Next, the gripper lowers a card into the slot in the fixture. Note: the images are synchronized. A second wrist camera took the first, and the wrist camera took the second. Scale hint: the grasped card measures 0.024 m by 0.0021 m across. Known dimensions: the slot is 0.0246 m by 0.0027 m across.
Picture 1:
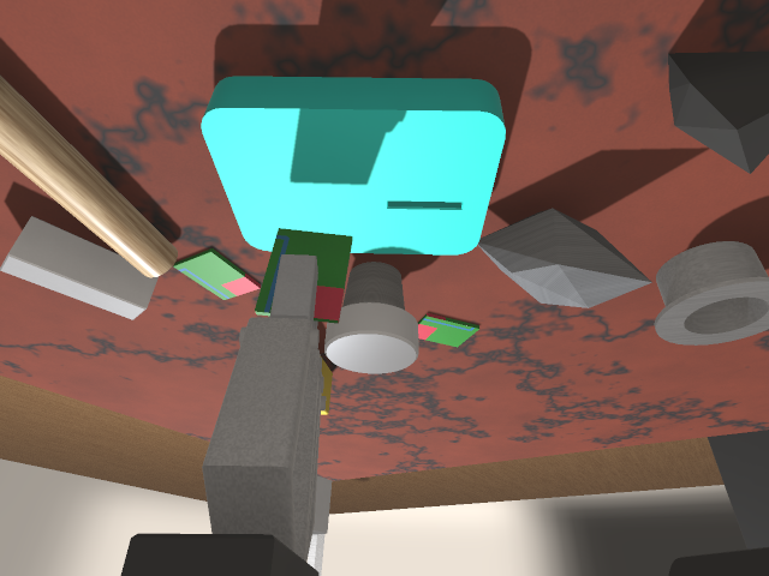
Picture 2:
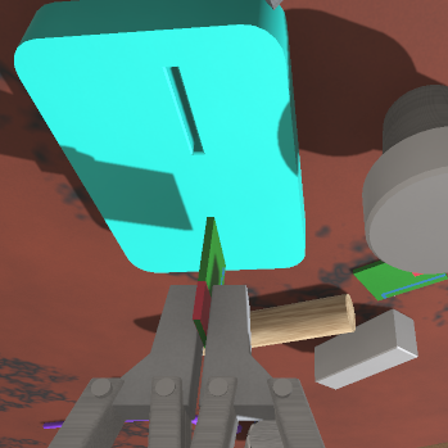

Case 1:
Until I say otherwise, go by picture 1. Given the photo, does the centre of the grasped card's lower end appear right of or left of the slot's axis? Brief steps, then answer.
Leading end at (315, 233), slot at (424, 205)
Gap along the axis ≈ 12.1 mm
Pushed straight in, it lands at (319, 206)
Its miss has a component of 104.6 px left
Scale that way ≈ 2.97 px/mm
Offset = 104.6 / 2.97 = 35.2 mm
=> left
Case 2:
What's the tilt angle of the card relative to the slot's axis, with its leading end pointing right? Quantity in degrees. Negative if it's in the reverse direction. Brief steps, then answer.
Leading end at (315, 233)
10 mm back along its center line: (310, 257)
If it were straight, that would be at (312, 258)
The difference has a component of 1.8 px left
At about 3.22 px/mm, that's 1.8 / 3.22 = 0.6 mm
Its tail end leans asin(0.6 / 10) = 3° that way, so its leading end points right
=> 3
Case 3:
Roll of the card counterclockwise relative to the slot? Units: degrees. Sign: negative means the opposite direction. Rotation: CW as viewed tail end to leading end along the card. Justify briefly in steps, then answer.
Across its leading end, its midline runs from (279, 229) to (352, 237)
Matched to the slot, that would run from (279, 231) to (352, 236)
So it's rolled about 4° clockwise
=> -4
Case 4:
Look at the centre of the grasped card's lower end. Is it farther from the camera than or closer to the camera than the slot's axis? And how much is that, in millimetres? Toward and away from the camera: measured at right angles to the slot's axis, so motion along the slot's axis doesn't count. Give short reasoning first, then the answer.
Picture 1: leading end at (315, 233), slot at (424, 205)
Picture 2: leading end at (217, 242), slot at (185, 114)
Let g be the gap along the axis, d the offset away from picture 1's camera, and s the offset to the right in picture 1
s ≈ -35.3 mm
In picture 1 it looks 7.7 mm out along the axis: 0.72 g + 0.69 d + 0.11 s = 7.7
In picture 2 it looks 16.1 mm across the axis (right is positive): 0.94 d - 0.35 s = 16.1
Solving: g = 12.3 mm, d = 4.0 mm
=> farther, 4.0 mm
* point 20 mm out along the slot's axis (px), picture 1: (426, 252)
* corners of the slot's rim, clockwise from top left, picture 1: (388, 201), (462, 203), (461, 209), (388, 207)
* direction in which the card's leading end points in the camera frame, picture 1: [0.08, -0.81, 0.58]
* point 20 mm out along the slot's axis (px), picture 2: (174, 170)
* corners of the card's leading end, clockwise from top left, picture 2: (206, 216), (214, 216), (225, 264), (219, 264)
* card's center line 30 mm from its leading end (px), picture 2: (205, 333)
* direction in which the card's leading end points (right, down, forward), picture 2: [0.03, -0.88, 0.48]
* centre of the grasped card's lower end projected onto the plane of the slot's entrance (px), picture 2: (220, 211)
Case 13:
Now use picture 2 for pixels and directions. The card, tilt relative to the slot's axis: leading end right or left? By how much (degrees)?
0 deg
